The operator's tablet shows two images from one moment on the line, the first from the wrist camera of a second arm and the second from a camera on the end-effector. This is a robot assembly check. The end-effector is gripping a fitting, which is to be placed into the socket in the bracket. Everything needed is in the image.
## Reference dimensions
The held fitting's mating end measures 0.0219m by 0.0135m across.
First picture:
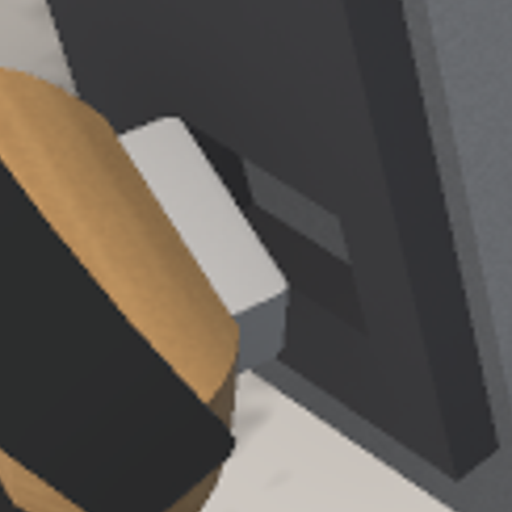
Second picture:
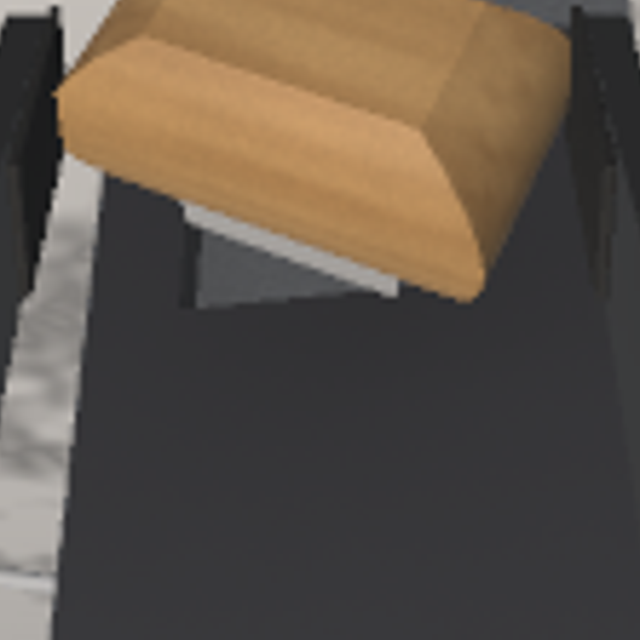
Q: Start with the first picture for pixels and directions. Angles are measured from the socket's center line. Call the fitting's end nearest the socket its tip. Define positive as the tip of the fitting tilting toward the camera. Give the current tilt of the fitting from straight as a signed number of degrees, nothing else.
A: 6
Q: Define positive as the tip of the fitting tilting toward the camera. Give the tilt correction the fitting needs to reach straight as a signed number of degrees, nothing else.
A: -6
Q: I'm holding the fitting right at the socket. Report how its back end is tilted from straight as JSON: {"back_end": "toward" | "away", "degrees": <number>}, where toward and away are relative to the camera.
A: {"back_end": "away", "degrees": 6}
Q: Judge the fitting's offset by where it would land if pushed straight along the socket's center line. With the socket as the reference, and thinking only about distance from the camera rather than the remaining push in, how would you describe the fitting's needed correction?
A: Closer to the camera
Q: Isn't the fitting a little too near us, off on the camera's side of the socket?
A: No
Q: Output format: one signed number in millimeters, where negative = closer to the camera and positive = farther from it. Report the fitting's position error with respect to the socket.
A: 1
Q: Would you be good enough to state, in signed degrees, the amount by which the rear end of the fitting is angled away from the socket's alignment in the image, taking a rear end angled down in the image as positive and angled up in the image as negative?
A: -10°
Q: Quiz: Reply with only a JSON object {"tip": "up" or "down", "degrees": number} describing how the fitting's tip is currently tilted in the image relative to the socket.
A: {"tip": "down", "degrees": 10}
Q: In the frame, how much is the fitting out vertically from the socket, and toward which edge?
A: 1 mm, toward the top edge
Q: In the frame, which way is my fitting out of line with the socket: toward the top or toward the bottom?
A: top
